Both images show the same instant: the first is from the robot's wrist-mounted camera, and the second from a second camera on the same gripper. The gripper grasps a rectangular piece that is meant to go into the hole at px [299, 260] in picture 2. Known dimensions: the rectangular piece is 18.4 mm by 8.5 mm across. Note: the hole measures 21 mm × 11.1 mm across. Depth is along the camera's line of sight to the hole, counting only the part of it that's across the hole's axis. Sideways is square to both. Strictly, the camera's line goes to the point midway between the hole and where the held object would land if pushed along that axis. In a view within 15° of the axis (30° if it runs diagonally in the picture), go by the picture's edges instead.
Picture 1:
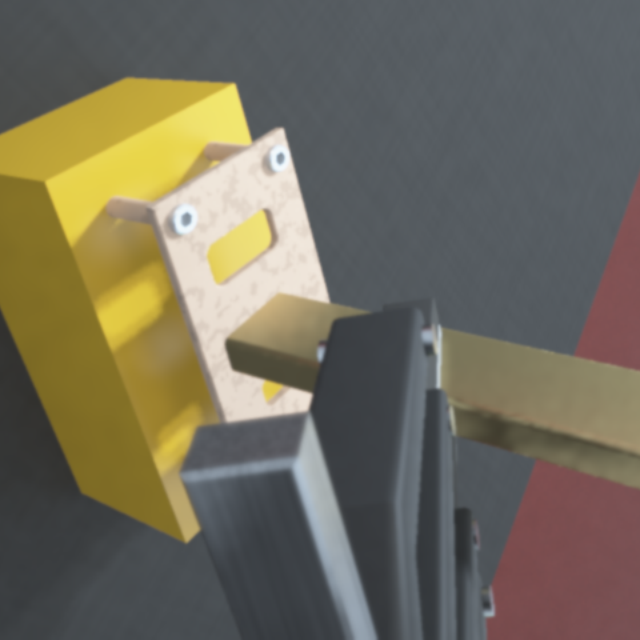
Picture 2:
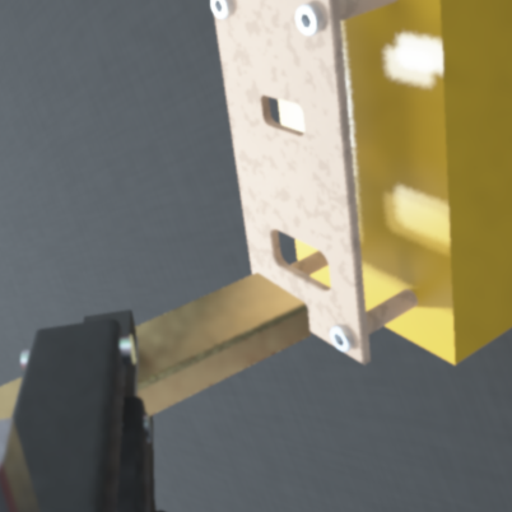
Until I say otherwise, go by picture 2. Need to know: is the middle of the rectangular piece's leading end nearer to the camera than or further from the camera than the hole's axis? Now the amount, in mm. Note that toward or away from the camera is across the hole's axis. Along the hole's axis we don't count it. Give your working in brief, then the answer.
Picture 2: tip at (282, 303), hole at (299, 260)
Picture 1: tip at (258, 330), hole at (244, 247)
Let g be the gap along the axis, d the offset away from picture 2's camera, and s the offset downward in picture 2
s ≈ 6.9 mm
In picture 2 it looks 7.7 mm out along the axis: 0.85 g + 0.52 d - 0.01 s = 7.7
In picture 1 it looks 16.3 mm across the axis (down is positive): -0.97 d - 0.22 s = 16.3
Solving: g = 20.4 mm, d = -18.4 mm
Final answer: 18.4 mm nearer

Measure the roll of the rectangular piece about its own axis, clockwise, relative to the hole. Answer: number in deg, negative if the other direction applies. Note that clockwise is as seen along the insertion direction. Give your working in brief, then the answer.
Across its tip, its midline runs from (280, 286) to (283, 320)
Matched to the hole, that would run from (280, 286) to (283, 320)
So it's rolled about 0°
Final answer: 0

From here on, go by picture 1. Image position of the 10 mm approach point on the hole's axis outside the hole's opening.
(275, 253)

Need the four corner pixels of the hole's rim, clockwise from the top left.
(204, 249), (268, 205), (280, 244), (218, 291)

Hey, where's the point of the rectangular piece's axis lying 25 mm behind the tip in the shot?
(354, 355)

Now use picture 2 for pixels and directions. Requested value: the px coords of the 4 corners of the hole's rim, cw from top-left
(269, 226), (326, 255), (330, 295), (274, 264)

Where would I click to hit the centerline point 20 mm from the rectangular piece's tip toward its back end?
(204, 340)

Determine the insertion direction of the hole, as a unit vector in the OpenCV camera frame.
[0.84, -0.33, 0.44]

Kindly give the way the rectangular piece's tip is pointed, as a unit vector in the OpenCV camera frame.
[0.86, -0.30, 0.41]

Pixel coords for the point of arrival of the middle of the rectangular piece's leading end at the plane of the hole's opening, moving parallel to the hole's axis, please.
(351, 266)

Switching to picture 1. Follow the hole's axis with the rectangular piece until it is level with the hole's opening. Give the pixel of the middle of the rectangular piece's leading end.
(192, 313)
